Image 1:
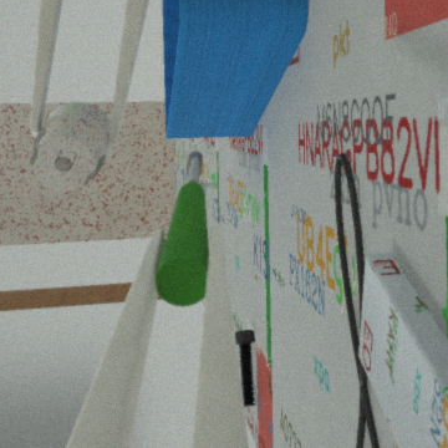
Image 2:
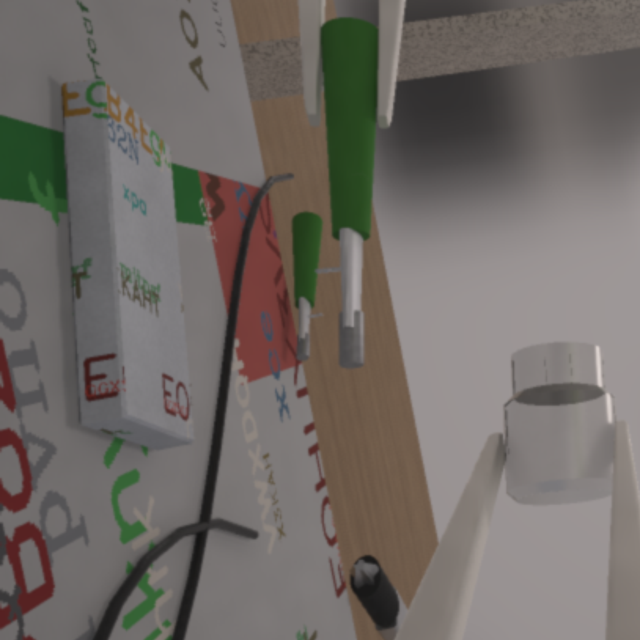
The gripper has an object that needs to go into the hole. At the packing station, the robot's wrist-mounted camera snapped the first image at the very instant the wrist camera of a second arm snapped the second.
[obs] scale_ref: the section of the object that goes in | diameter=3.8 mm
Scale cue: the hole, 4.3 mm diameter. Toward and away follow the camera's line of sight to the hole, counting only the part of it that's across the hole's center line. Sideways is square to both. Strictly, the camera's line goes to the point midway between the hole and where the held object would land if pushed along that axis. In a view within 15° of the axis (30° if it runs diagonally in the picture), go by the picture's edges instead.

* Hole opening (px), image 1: (63, 164)
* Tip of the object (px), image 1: (195, 157)
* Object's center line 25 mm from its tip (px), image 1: (191, 198)
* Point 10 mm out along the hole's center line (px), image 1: (54, 180)
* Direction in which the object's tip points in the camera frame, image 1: [-0.14, -0.32, 0.94]
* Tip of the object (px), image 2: (351, 365)
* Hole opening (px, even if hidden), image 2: (557, 355)
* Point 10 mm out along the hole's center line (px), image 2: (554, 299)
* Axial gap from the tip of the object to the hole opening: 0.2 mm
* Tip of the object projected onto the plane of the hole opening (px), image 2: (351, 366)
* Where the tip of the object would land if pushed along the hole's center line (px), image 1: (195, 157)
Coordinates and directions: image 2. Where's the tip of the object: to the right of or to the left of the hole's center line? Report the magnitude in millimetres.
32.9 mm left
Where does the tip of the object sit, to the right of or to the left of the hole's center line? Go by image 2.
Left
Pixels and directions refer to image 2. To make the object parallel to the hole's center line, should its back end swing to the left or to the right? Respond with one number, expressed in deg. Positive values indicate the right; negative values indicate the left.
1
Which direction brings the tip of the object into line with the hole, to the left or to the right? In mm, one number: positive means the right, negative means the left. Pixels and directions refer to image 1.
-30.7
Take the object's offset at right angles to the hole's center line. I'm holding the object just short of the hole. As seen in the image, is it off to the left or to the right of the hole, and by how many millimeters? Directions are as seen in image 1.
To the right, 30.7 mm
